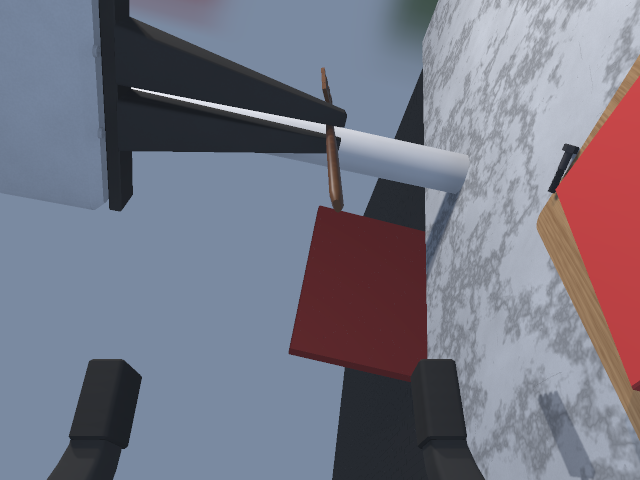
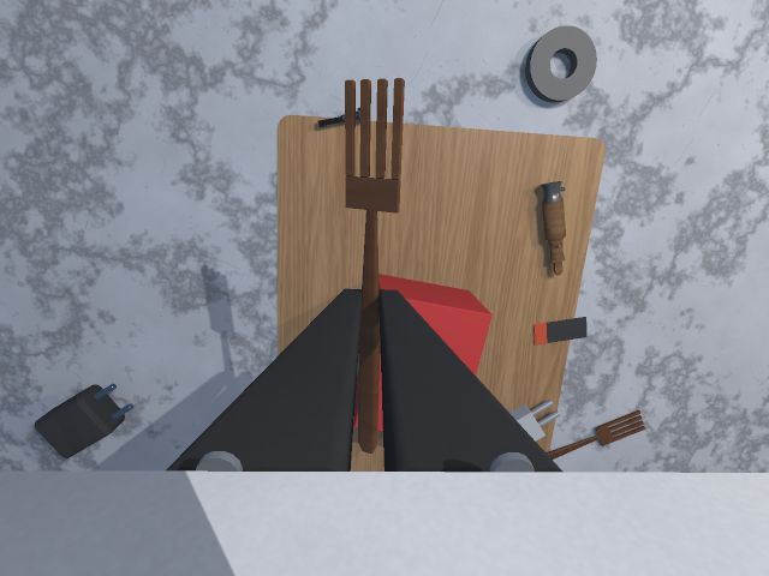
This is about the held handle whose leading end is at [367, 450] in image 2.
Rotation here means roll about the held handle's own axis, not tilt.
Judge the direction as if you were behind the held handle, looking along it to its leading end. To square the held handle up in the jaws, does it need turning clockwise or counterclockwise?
Counterclockwise
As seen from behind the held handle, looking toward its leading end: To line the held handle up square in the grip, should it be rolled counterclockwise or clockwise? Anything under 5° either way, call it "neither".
Counterclockwise
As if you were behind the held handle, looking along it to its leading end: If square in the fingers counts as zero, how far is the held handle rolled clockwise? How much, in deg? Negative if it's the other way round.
+26
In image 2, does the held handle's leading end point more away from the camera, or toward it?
Away
